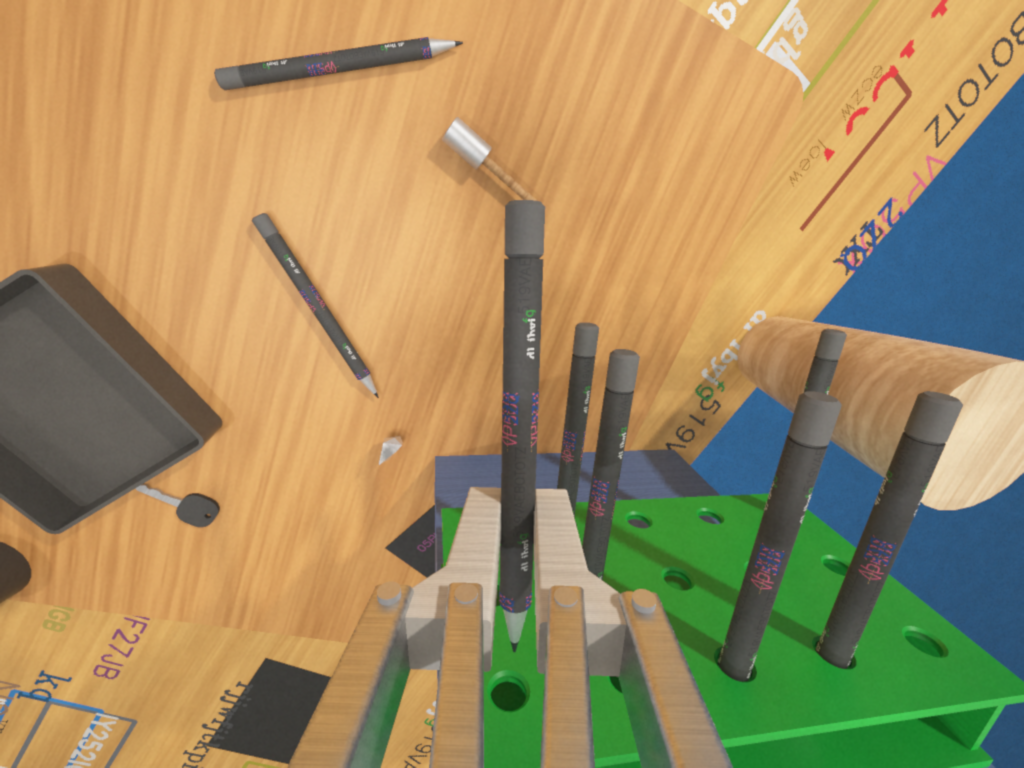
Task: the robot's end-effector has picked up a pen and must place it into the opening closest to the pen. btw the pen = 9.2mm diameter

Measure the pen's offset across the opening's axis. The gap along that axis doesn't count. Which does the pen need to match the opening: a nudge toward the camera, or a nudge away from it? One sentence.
It needs a nudge toward the camera.

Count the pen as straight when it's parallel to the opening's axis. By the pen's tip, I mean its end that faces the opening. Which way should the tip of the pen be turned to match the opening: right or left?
Left

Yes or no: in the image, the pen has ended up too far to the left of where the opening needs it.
No

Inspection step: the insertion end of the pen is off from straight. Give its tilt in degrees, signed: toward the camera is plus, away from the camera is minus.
6°
